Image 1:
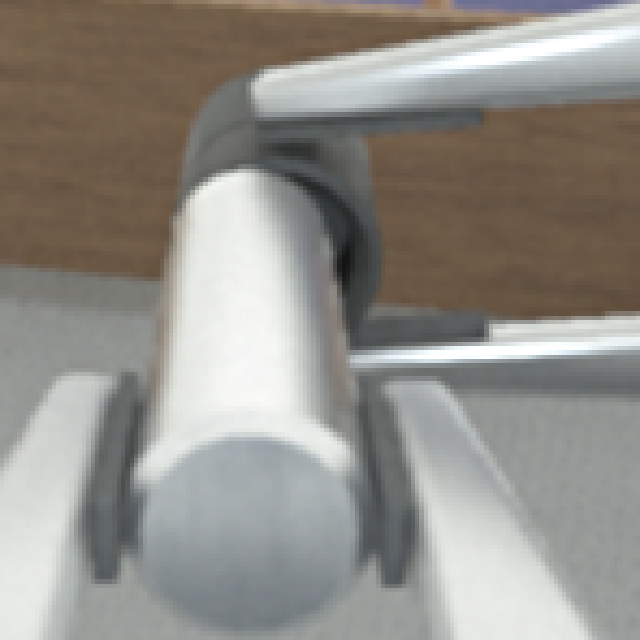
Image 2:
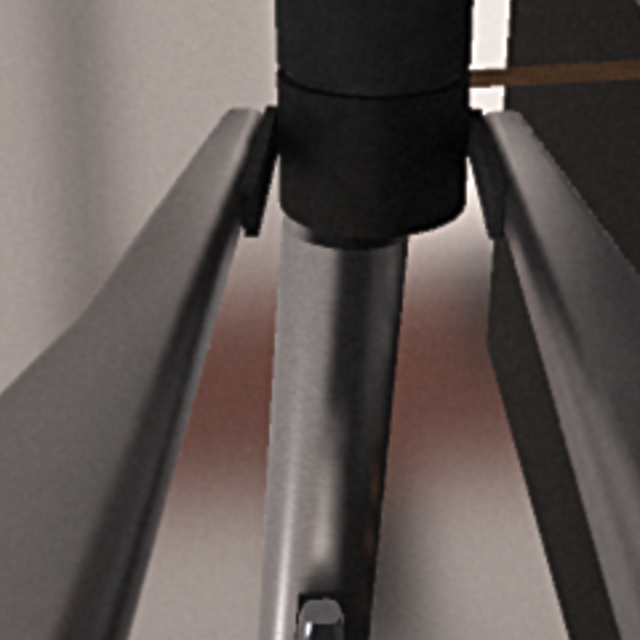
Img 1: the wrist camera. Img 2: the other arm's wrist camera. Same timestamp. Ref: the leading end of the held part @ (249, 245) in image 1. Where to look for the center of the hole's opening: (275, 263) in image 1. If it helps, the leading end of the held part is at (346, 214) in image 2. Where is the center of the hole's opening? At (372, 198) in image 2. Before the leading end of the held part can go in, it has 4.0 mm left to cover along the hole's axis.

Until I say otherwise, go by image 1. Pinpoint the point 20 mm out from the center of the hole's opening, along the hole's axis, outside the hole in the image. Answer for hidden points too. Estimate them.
(274, 316)
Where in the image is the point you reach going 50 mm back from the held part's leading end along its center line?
(249, 366)
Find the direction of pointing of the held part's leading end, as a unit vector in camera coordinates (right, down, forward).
[0.01, -0.34, 0.94]
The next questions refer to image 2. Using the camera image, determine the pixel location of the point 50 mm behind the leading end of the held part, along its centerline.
(326, 478)
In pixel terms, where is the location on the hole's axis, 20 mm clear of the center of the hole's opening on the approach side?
(372, 312)
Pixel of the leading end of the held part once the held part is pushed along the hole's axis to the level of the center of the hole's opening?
(346, 191)
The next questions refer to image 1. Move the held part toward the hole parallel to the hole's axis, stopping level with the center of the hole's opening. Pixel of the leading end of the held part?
(250, 235)
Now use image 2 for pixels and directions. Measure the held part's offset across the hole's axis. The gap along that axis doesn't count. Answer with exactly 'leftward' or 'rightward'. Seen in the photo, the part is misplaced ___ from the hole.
leftward
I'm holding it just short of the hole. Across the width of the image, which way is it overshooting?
To the left.
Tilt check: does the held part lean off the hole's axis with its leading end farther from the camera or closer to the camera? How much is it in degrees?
Farther, 1°
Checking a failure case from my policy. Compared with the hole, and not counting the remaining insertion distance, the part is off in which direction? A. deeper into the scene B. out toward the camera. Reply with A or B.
A
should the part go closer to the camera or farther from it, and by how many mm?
closer to the camera, 3.1 mm
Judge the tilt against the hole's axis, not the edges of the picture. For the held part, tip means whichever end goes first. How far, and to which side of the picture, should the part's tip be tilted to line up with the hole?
4° to the left
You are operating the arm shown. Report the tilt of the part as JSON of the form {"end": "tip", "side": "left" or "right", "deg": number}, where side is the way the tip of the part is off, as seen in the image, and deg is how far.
{"end": "tip", "side": "right", "deg": 4}
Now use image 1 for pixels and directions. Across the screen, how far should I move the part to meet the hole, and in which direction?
3.6 mm to the right
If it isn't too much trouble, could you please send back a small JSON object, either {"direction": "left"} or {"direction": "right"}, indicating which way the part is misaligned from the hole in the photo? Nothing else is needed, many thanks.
{"direction": "left"}
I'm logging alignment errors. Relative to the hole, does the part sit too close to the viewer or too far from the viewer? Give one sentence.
It sits too close to the viewer.
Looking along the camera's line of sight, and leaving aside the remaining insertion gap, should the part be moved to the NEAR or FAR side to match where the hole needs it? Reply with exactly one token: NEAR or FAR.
FAR
